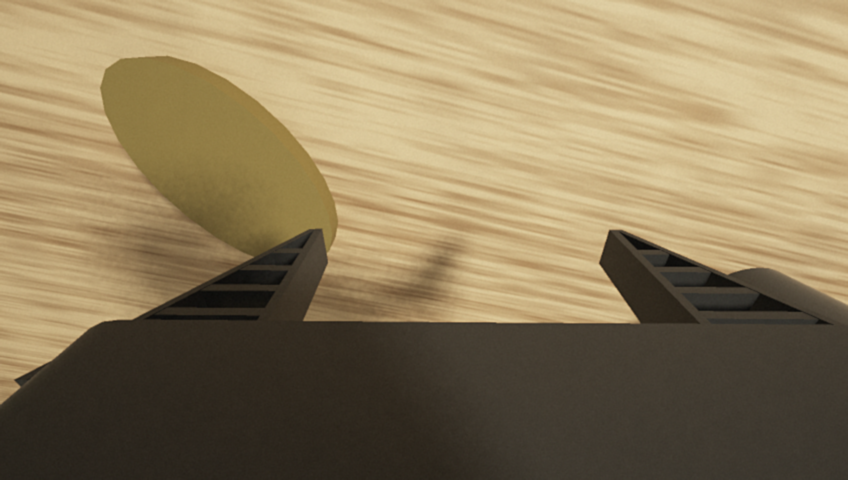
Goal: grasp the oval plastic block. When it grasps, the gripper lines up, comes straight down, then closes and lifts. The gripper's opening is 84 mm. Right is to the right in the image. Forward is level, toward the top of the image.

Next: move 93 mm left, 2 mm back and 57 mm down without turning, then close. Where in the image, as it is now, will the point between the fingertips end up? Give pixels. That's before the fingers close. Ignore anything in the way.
(247, 182)

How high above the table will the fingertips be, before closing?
4 mm

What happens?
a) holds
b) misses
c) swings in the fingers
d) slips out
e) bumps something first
a

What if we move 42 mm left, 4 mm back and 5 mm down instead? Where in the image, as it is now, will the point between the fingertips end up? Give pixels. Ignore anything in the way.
(331, 248)

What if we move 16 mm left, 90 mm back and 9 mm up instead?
(413, 441)

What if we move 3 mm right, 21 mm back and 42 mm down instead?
(458, 236)

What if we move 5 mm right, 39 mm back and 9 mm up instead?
(474, 358)

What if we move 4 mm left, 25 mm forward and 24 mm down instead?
(448, 142)

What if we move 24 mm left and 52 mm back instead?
(392, 361)

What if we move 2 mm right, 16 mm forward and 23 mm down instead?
(466, 170)
